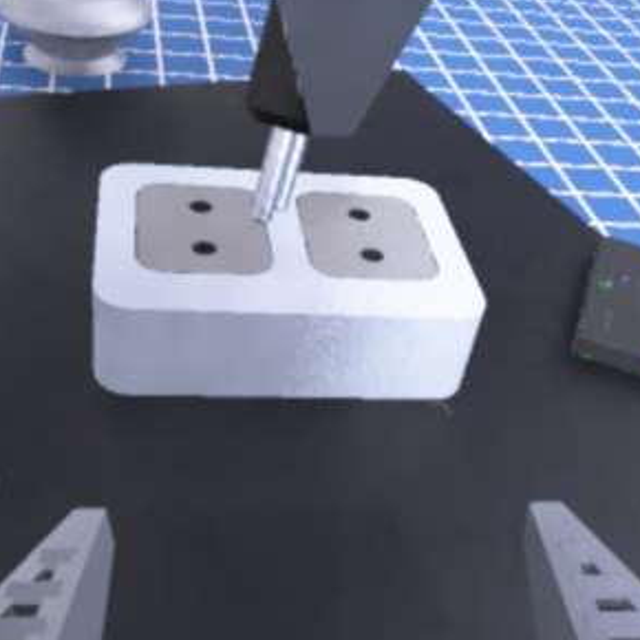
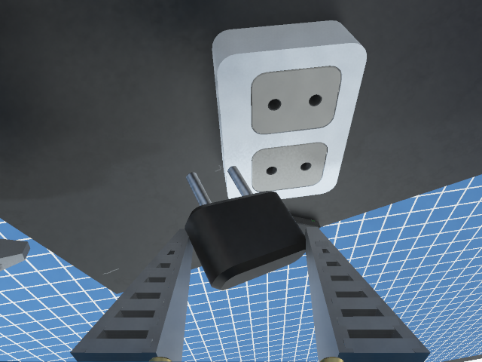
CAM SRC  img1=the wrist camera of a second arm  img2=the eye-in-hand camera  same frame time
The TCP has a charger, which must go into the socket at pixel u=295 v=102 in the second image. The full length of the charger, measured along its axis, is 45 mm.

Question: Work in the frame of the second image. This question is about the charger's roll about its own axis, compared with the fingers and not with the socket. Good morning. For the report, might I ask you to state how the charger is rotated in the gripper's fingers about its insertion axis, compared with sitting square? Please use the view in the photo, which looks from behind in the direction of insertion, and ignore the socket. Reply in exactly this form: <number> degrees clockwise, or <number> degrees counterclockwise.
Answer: 25 degrees clockwise
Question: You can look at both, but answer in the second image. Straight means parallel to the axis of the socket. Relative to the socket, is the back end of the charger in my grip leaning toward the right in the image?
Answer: Yes
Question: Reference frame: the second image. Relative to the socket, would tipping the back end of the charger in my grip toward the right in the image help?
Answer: No
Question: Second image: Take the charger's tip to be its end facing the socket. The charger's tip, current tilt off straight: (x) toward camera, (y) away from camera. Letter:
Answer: x
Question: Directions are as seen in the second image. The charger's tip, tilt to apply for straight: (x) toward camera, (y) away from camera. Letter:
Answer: y
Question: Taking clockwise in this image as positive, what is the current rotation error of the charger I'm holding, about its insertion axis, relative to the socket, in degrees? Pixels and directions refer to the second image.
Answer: +20°
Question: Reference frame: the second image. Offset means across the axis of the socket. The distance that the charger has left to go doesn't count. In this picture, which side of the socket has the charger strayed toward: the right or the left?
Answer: It has strayed toward the left.
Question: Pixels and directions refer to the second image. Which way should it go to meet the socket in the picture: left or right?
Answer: Right
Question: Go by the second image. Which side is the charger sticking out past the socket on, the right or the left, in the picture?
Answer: left
